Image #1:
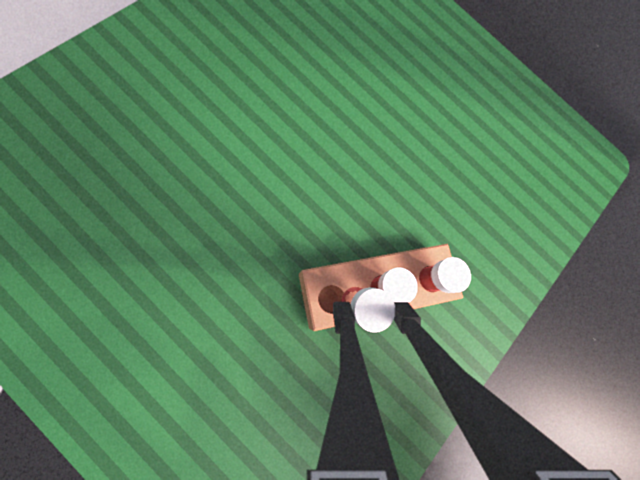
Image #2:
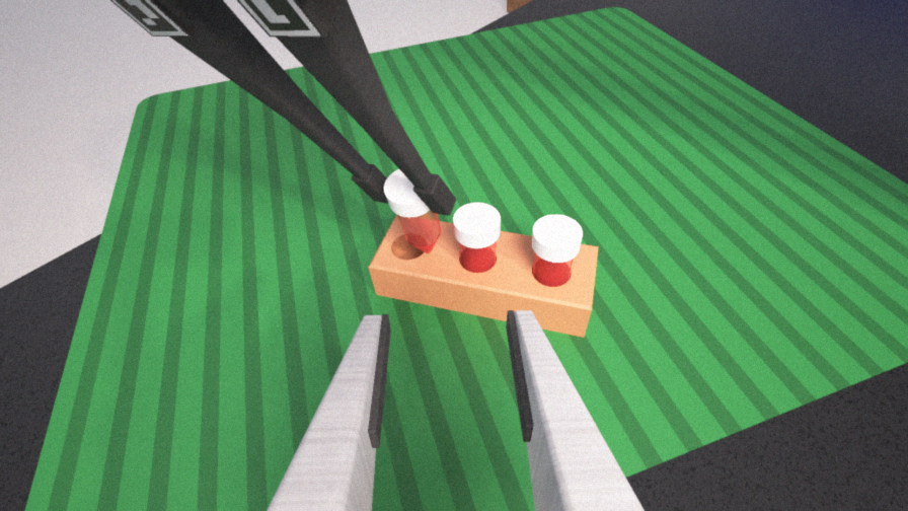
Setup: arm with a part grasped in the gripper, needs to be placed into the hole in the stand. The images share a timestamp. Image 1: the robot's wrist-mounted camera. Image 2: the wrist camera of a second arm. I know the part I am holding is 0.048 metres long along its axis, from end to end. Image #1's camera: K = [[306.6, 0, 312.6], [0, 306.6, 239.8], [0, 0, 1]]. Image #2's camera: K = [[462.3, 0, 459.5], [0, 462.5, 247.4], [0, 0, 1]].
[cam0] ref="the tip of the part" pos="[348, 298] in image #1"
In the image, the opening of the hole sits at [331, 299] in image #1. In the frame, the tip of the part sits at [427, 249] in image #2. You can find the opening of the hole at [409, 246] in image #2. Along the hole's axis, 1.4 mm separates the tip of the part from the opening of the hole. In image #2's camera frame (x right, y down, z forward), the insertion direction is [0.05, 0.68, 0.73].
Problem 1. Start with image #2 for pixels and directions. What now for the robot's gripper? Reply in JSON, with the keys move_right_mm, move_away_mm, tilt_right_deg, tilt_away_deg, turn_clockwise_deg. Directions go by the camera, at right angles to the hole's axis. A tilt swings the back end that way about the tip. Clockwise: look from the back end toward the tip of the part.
{"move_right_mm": -8.9, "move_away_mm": 5.7, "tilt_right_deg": 5, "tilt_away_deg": 8, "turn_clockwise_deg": 0}
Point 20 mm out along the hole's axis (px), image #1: [339, 298]
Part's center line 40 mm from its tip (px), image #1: [369, 307]
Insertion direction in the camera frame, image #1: [-0.15, 0.22, 0.97]
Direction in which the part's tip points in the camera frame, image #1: [-0.16, 0.06, 0.99]
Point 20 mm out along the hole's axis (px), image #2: [403, 217]
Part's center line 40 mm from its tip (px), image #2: [412, 197]
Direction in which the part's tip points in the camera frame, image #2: [0.10, 0.56, 0.82]
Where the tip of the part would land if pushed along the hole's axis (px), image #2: [428, 251]
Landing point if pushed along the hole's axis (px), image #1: [347, 298]

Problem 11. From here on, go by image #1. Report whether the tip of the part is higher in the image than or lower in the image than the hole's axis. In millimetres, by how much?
Higher, 1 mm
